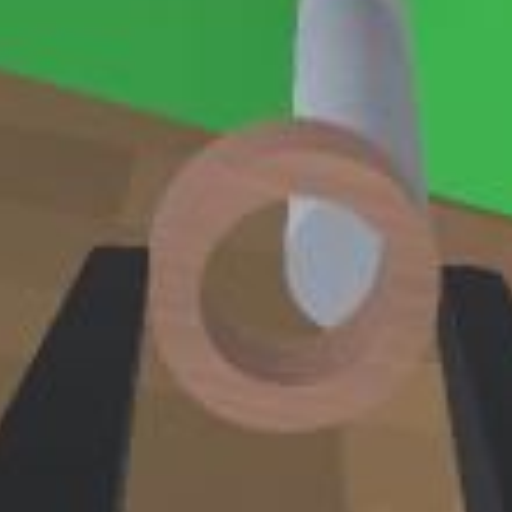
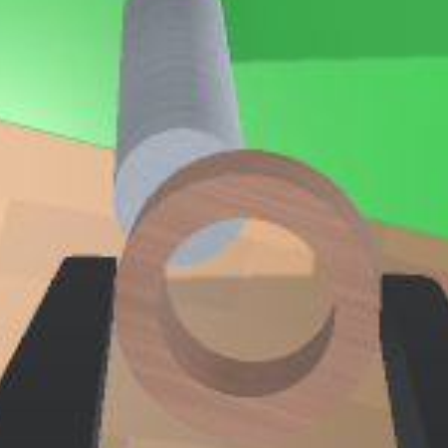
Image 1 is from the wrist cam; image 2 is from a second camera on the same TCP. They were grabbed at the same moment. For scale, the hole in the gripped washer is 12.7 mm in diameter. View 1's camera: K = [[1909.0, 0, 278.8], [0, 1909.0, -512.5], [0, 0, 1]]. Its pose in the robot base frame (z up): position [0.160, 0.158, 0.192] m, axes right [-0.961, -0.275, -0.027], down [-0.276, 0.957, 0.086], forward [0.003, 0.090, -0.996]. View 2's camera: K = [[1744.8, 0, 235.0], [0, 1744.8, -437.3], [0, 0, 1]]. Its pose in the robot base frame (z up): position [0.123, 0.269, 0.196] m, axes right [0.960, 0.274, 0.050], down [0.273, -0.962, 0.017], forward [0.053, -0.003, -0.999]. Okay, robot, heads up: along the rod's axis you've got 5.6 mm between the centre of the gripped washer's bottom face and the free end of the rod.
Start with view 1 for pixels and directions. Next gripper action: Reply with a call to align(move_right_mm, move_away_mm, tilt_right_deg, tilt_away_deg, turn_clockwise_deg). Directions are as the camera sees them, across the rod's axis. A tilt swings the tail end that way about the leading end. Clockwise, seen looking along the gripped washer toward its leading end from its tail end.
align(5.0, 3.8, -8, 0, 0)
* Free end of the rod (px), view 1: [360, 265]
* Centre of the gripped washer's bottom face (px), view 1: [287, 251]
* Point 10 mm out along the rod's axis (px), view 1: [362, 340]
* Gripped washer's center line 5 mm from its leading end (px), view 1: [296, 289]
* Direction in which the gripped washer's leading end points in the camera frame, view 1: [-0.11, -0.09, 0.99]
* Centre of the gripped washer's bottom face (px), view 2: [251, 276]
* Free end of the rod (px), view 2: [181, 197]
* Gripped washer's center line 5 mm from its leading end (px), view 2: [246, 305]
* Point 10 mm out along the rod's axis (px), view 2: [184, 250]
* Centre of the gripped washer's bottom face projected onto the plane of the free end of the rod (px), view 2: [246, 244]
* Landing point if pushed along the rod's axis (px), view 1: [289, 212]
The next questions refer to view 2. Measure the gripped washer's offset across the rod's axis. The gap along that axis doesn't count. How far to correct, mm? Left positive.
4.6 mm
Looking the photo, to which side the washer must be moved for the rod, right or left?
Left
